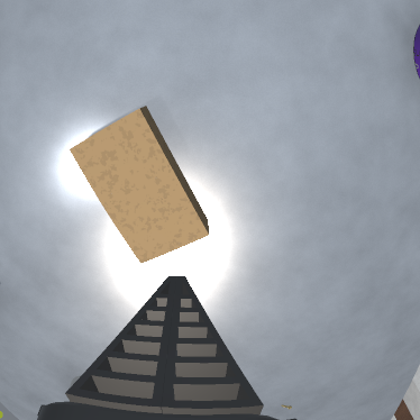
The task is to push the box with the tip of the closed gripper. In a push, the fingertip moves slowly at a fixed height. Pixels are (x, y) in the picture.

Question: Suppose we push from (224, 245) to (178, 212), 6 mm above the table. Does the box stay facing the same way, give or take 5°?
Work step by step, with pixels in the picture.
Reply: In the picture, it goes mostly left.
The center of mass is at (142, 187).
The push's line passes through the center of mass.
Pushing left, through the center of mass, slides it with almost no turn.
Answer: Yes.
